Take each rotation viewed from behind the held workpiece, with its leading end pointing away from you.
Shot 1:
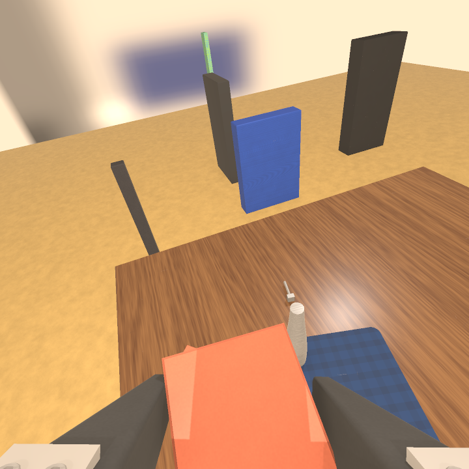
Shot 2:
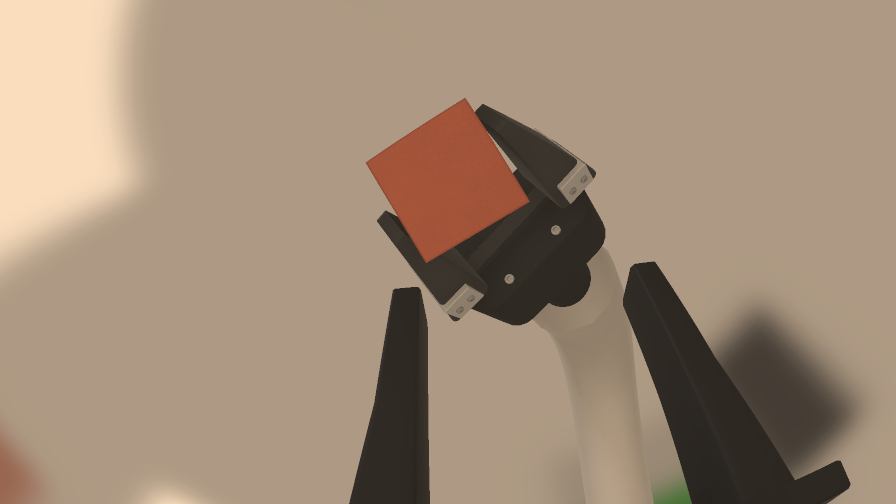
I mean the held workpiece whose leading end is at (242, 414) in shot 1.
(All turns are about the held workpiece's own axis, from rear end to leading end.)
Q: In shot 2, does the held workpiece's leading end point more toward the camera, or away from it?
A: toward
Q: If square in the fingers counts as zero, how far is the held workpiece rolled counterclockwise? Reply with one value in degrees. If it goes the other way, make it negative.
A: 16
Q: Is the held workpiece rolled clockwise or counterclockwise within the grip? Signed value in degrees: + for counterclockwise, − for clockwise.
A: 16
